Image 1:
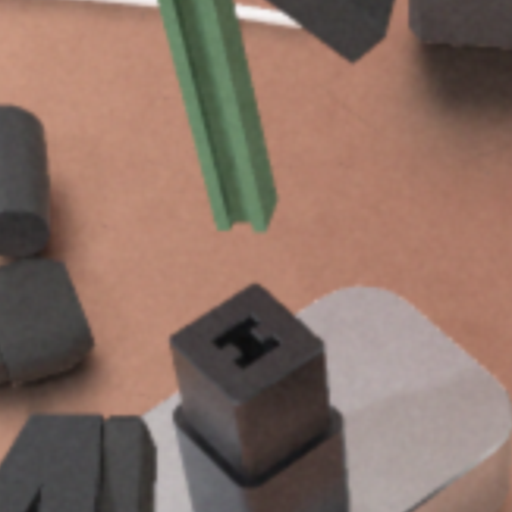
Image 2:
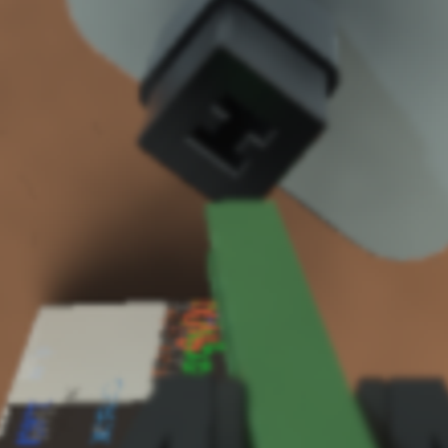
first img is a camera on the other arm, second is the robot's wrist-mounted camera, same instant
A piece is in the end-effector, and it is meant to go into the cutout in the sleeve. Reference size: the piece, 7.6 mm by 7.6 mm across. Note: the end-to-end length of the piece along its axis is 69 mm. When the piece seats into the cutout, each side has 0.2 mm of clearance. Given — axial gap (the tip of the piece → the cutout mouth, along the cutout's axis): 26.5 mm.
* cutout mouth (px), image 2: (231, 134)
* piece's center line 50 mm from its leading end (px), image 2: (293, 413)
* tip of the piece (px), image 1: (248, 217)
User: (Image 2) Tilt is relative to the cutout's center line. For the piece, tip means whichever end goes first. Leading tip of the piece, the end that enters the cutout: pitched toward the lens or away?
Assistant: Away
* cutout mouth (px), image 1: (246, 341)
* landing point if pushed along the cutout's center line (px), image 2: (249, 150)
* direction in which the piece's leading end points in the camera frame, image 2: [-0.15, -0.45, 0.88]
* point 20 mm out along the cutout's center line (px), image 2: (222, 193)
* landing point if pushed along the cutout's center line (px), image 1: (263, 331)
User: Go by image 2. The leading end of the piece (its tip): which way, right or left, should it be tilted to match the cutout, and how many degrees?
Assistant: Right, 6°
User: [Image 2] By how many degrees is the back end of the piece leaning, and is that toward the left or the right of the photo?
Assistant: 6°, toward the right.
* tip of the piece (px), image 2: (240, 233)
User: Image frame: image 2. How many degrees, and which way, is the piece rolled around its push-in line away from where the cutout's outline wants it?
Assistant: 39° counterclockwise.
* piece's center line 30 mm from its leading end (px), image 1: (206, 41)
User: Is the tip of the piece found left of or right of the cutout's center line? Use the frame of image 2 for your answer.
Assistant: right
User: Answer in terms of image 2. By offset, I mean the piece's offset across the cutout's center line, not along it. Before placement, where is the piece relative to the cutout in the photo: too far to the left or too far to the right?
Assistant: It's too far to the right.
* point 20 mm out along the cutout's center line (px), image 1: (234, 256)
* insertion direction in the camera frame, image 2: [-0.02, -0.56, 0.83]
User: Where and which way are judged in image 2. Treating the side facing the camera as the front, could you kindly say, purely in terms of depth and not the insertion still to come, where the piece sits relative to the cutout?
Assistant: Behind it
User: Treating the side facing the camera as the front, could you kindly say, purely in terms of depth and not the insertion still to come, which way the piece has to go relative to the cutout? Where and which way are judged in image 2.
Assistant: Toward the front
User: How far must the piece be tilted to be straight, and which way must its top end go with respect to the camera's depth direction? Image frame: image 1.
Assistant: 9 degrees, top end toward the camera
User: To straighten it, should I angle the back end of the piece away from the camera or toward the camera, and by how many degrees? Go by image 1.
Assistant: Toward the camera, 9 degrees
